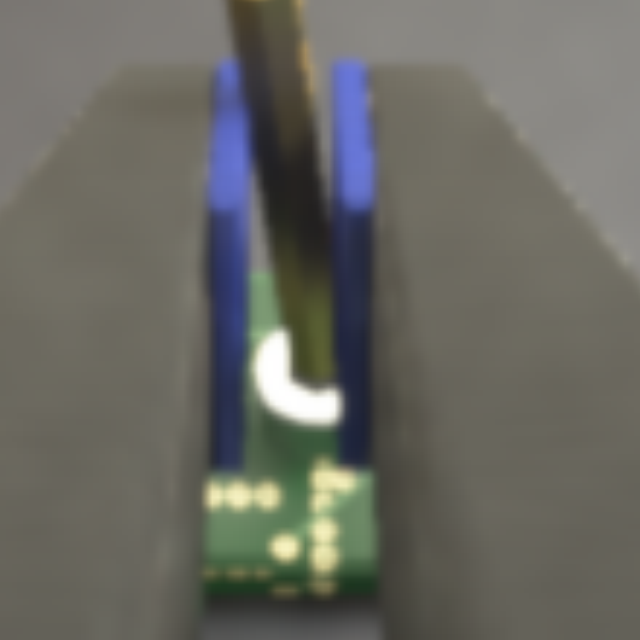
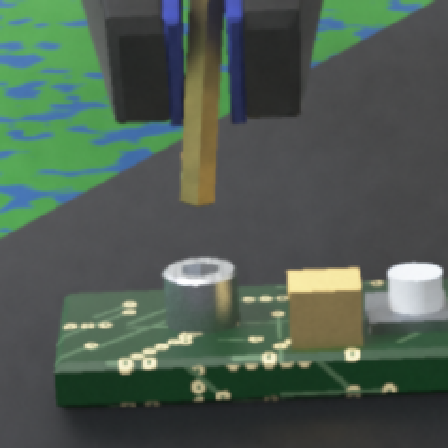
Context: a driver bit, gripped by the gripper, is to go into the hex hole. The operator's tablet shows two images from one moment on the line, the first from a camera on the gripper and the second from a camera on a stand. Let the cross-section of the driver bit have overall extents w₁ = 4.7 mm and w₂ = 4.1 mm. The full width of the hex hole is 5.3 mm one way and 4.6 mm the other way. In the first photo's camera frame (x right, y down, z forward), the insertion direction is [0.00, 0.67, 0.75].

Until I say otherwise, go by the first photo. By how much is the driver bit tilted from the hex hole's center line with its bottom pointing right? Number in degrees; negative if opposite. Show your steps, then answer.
Bottom at (317, 357)
30 mm back along its center line: (272, 61)
If it were straight, that would be at (322, 97)
The difference has a component of 51.0 px left
At about 16.99 px/mm, that's 51.0 / 16.99 = 3.0 mm
Its top leans asin(3.0 / 30) = 6° that way, so its bottom points right
Final answer: 6
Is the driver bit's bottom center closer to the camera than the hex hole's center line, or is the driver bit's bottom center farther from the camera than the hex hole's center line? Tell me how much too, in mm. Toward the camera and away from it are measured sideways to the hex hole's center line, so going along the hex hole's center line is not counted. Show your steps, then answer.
The first photo: bottom at (317, 357), hex hole at (315, 368)
The second photo: bottom at (196, 200), hex hole at (200, 269)
Let g be the gap along the axis, d the offset away from the first photo's camera, and s the offset to the right in the first photo
s ≈ 0.1 mm
In the first photo it looks 0.8 mm out along the axis: 0.5 g + 0.87 d = 0.8
In the second photo it looks 8.3 mm out along the axis: 0.95 g - 0.32 d + 0.01 s = 8.3
Solving: g = 7.6 mm, d = -3.4 mm
Final answer: 3.4 mm closer
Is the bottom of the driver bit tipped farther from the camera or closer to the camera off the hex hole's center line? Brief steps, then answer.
Bottom at (317, 357)
30 mm back along its center line: (272, 61)
If it were straight, that would be at (322, 97)
The difference has a component of 38.6 px farther from the camera
At about 13.39 px/mm, that's 38.6 / 13.39 = 2.9 mm
Its top leans asin(2.9 / 30) = 6° that way, so its bottom points closer to the camera
Final answer: closer
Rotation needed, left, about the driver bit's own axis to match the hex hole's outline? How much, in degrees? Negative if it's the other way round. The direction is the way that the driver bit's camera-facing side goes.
0
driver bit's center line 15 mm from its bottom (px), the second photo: (203, 81)
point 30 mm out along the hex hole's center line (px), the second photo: (187, 20)
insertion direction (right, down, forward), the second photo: [0.03, 0.88, 0.48]
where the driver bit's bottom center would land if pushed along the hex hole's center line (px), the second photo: (200, 259)
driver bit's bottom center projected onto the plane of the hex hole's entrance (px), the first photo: (316, 409)
